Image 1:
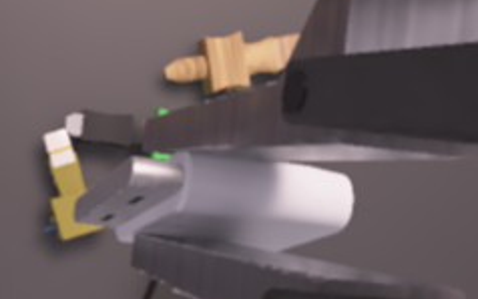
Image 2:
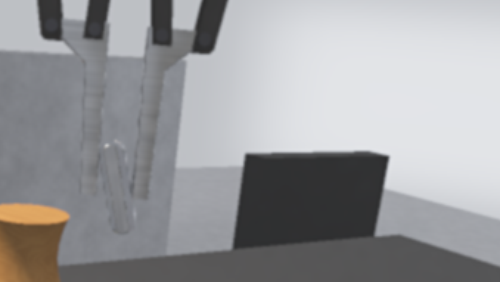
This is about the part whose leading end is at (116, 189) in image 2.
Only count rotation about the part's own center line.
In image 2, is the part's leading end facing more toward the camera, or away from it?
toward

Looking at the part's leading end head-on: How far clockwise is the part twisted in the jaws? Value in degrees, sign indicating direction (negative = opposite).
-15
